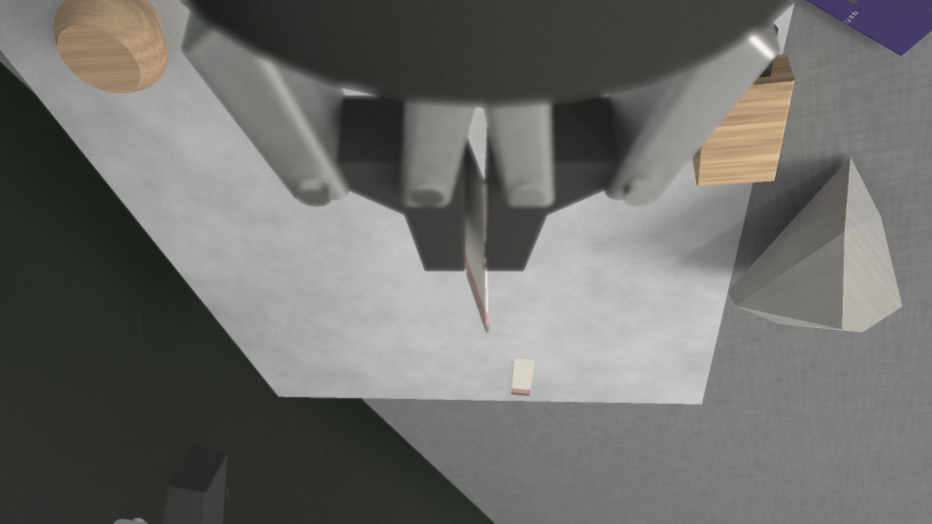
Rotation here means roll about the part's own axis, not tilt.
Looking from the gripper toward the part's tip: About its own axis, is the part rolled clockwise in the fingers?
No
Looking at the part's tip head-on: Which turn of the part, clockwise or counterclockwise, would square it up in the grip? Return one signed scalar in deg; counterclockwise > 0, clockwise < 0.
17
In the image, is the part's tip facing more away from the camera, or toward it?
Away
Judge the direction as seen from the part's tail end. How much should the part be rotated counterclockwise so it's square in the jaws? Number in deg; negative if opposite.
-17
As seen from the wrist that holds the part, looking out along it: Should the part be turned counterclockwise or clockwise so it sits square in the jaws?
Clockwise
